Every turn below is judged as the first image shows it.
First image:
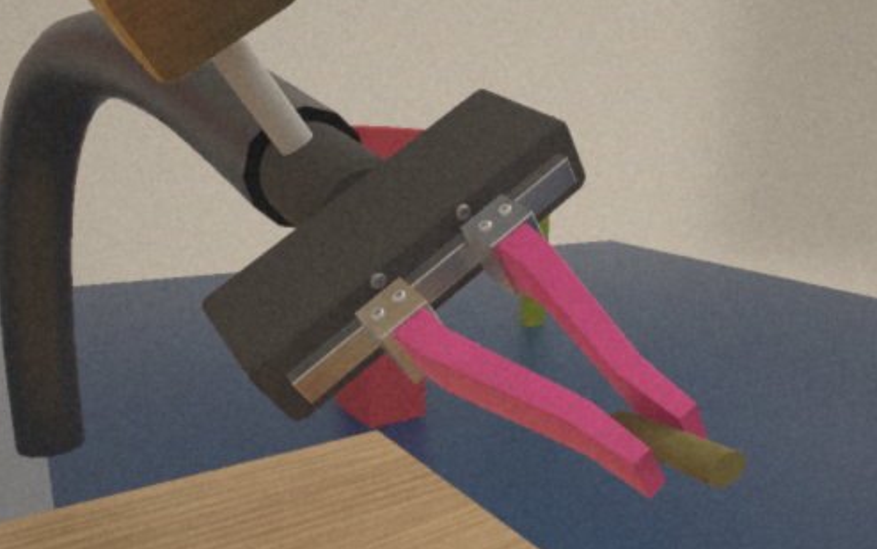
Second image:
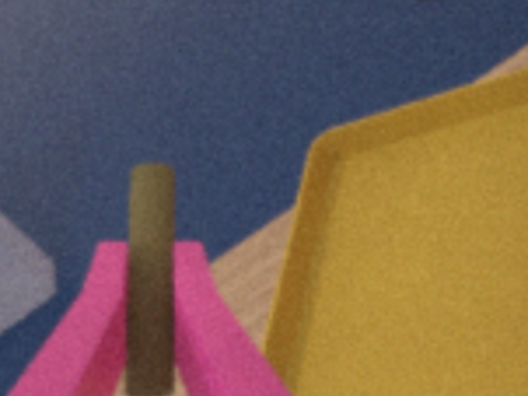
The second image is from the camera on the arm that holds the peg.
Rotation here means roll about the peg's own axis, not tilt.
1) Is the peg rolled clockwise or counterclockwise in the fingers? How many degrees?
clockwise, 8°
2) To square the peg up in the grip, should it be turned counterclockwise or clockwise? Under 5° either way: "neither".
counterclockwise
